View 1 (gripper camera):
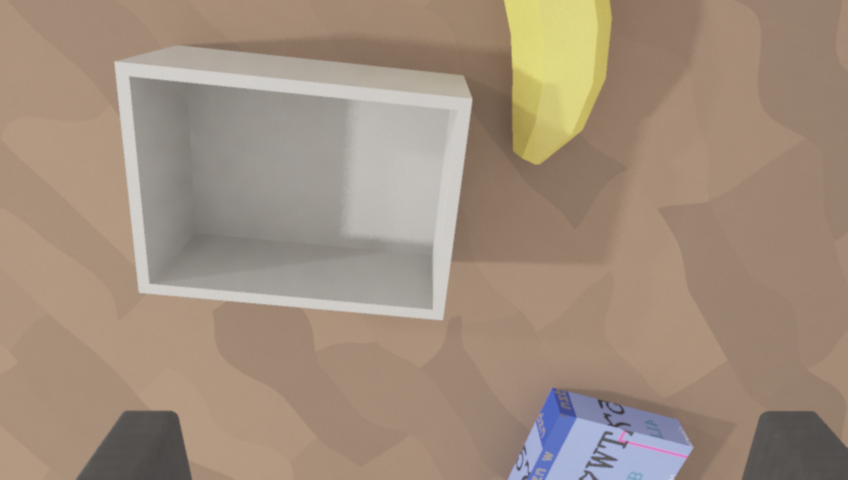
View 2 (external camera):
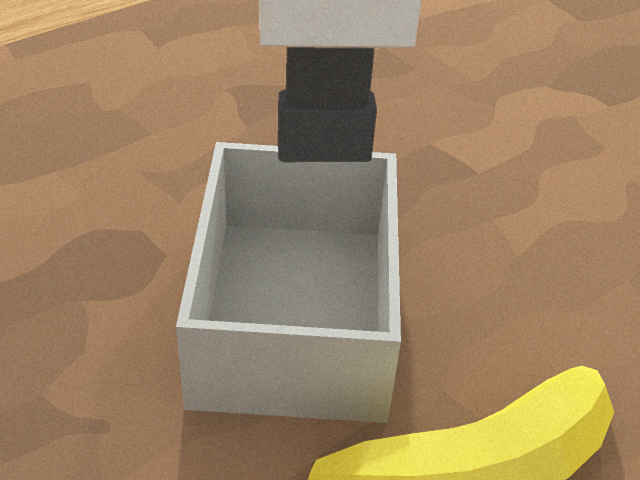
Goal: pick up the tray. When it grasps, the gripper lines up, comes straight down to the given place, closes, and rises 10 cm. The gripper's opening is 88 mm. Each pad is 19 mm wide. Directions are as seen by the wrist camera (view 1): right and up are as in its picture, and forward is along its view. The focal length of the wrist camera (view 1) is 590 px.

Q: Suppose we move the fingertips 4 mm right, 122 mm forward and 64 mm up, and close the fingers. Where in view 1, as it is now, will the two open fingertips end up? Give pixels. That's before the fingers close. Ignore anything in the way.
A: (332, 162) and (573, 162)

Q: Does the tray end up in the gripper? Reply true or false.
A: true
